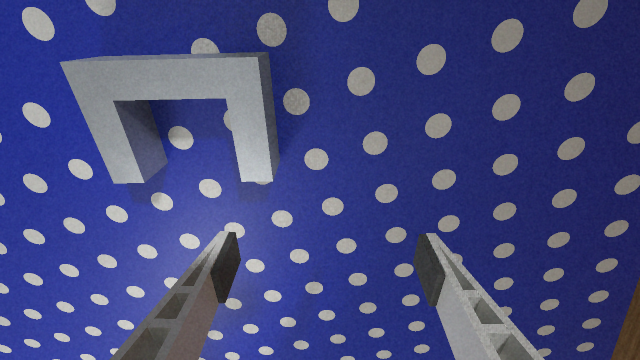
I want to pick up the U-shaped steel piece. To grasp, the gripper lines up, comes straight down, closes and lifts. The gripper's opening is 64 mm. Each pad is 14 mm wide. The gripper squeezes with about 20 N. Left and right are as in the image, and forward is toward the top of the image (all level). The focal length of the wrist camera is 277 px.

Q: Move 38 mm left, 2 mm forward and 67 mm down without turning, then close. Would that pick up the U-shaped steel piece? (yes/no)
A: no

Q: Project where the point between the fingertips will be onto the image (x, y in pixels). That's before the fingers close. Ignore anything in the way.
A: (260, 161)

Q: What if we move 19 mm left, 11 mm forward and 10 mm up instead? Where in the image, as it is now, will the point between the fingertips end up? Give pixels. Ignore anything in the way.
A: (266, 242)

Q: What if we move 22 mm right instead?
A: (388, 247)
